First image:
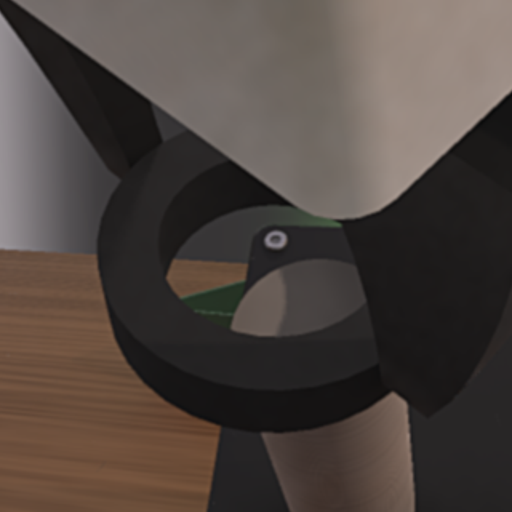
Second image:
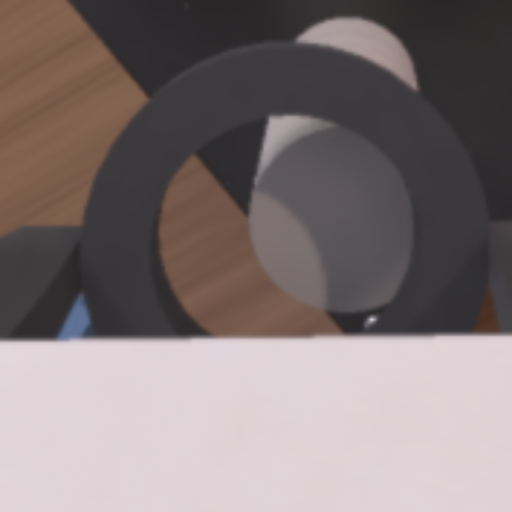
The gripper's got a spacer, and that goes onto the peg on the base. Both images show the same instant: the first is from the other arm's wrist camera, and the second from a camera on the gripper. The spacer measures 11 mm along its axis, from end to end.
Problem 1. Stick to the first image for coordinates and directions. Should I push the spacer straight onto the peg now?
No. Tilt the spacer's tail end 9° to the left and 2° nearer to the camera, pivoting on its leading end. Shift the spacer 4 mm to the right and 6 mm nearer to the camera. Then guide it straight on.
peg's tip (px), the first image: (315, 330)
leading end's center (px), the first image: (275, 289)
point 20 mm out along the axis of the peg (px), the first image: (296, 245)
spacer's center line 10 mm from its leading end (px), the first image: (275, 242)
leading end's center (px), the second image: (287, 231)
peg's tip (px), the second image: (347, 220)
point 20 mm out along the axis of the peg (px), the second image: (347, 288)
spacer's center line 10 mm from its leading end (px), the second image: (288, 250)
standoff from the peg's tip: 3 mm
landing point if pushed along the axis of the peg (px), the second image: (288, 221)
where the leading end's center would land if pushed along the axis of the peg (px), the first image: (279, 302)
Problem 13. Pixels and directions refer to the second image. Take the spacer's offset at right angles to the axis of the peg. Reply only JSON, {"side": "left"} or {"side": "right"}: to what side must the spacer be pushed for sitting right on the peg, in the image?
{"side": "right"}
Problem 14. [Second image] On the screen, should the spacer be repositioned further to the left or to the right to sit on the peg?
It should be repositioned further to the right.
